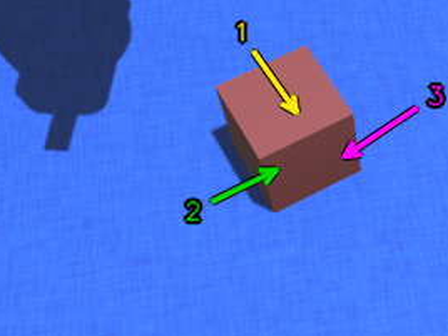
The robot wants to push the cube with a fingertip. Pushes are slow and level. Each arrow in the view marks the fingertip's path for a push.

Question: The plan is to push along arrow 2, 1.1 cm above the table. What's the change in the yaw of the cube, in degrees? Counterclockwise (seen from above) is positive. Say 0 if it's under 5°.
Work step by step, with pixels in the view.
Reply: The push goes from (213, 200) to (275, 170).
In the view, it goes mostly right.
The center of mass is at (290, 129). Projected to the push's height, it's at (293, 145).
The push's line passes below the center of mass.
Pushing right, below the center of mass, turns it counterclockwise.
Answer: 11
